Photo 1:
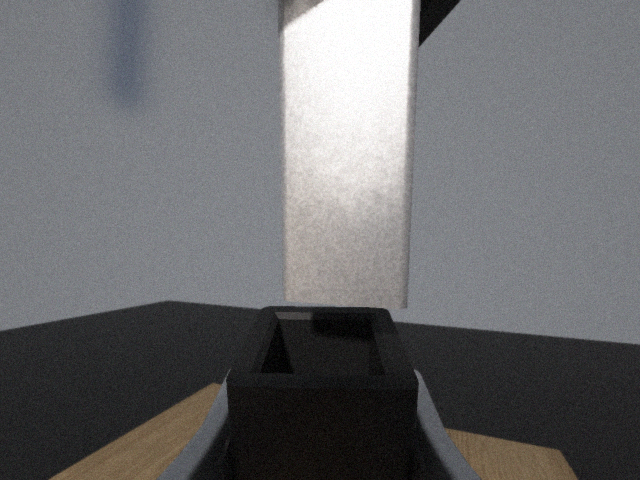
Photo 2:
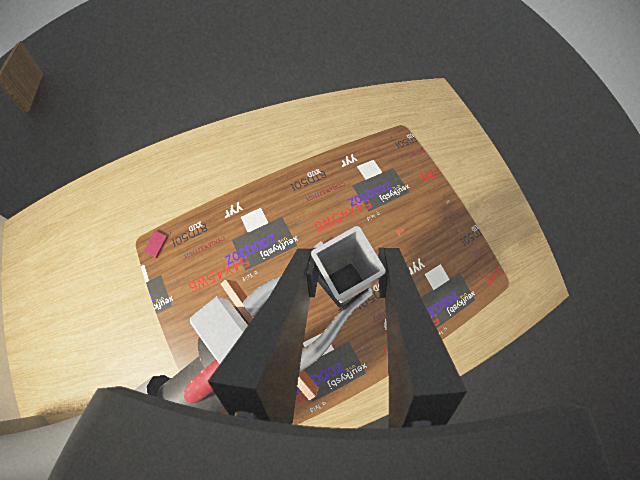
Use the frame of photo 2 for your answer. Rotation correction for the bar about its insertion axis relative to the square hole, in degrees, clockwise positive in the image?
-10
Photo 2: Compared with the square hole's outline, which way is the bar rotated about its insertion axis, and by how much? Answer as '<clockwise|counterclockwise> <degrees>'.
clockwise 10
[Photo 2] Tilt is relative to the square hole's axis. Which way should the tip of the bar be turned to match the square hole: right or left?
Right
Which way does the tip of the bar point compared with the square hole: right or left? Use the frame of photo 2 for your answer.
Left
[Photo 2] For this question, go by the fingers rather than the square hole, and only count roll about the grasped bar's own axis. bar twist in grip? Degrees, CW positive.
-30°
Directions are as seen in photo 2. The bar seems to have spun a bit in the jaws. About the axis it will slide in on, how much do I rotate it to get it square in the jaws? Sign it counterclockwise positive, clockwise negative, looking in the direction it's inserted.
-30°
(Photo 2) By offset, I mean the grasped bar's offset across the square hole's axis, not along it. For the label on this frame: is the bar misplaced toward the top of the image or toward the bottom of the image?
Bottom
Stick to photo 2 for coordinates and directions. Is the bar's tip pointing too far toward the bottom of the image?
Yes
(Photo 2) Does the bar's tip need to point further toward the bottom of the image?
No
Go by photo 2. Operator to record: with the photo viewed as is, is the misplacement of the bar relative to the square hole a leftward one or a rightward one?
Rightward
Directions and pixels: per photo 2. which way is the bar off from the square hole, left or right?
right
